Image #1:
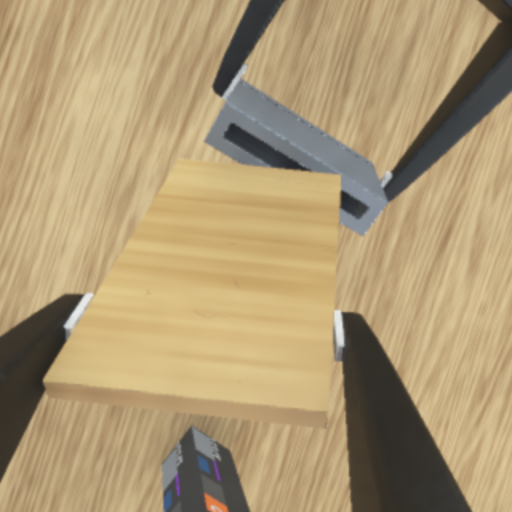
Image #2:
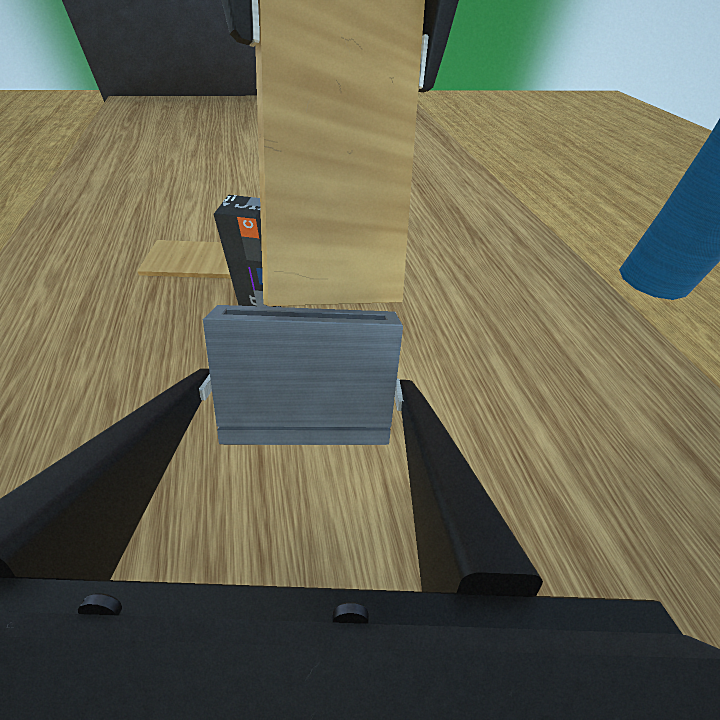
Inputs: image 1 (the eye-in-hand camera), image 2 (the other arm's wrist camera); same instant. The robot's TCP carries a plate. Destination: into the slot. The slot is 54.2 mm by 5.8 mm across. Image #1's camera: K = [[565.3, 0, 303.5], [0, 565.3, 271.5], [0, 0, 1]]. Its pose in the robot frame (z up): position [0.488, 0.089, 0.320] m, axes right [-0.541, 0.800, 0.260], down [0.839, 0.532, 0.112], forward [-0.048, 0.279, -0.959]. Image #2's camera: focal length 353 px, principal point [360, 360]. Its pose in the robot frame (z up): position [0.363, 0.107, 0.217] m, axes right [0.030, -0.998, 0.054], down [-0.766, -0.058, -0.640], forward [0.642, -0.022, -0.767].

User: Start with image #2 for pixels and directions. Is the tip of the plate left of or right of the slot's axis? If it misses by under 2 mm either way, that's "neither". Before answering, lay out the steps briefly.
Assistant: Tip at [339, 303], slot at [307, 314]
Gap along the axis ≈ 2.6 mm
Pushed straight in, it lands at [339, 310]
Its miss has a component of 32.3 px right
Scale that way ≈ 2.89 px/mm
Offset = 32.3 / 2.89 = 11.2 mm
Final answer: right
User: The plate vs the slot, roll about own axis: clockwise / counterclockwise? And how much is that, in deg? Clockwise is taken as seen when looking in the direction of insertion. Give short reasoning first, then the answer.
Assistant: Across its tip, its midline runs from [265, 305] to [398, 301]
Matched to the slot, that would run from [262, 300] to [413, 305]
So it's rolled about 28° counterclockwise
Final answer: 28° counterclockwise
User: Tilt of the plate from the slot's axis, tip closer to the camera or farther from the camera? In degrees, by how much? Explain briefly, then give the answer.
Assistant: If it were straight, the plate would be seen about 74° from end-on
It's seen about 83° from end-on
Its rear end leans 83 - 74 = 9° farther from the camera, so its tip points closer to the camera
Final answer: 9° closer
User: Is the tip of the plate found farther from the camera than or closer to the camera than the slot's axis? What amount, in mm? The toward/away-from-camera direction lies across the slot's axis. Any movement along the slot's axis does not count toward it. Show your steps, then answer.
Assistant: Image #2: tip at [339, 303], slot at [307, 314]
Image #1: tip at [259, 173], slot at [298, 173]
Let g be the gap along the axis, d the offset away from image #2's camera, and s the offset to the right in image #2
s ≈ 11.2 mm
In image #2 it looks 4.1 mm out along the axis: 0.95 g + 0.3 d - 0.01 s = 4.1
In image #1 it looks 0.1 mm out along the axis: 0.3 g + 0.82 d - 0.48 s = 0.1
Solving: g = 2.6 mm, d = 5.7 mm
Final answer: 5.7 mm farther
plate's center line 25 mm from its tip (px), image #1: [248, 210]
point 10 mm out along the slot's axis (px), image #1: [298, 183]
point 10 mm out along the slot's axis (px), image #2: [307, 285]
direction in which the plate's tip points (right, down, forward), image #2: [-0.04, 0.96, 0.27]
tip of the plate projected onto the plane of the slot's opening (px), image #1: [260, 170]
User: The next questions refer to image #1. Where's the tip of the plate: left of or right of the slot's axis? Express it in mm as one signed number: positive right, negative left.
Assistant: -12.6
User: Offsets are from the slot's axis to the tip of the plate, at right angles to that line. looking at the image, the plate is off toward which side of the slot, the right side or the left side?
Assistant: the left side
